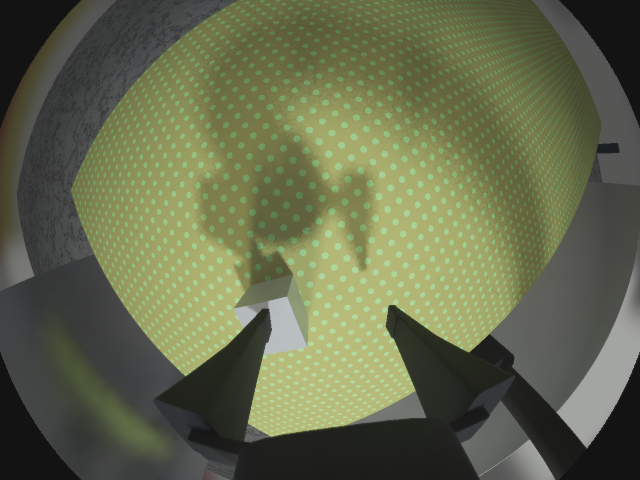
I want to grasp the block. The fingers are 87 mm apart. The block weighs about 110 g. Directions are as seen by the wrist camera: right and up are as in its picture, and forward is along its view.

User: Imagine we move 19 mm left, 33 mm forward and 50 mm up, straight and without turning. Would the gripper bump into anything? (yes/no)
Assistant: yes

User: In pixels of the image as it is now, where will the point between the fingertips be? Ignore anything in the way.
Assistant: (306, 250)

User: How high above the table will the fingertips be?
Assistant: 18 mm

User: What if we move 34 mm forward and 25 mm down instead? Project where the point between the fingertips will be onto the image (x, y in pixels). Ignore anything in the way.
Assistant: (327, 331)

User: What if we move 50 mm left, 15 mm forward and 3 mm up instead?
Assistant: (267, 308)
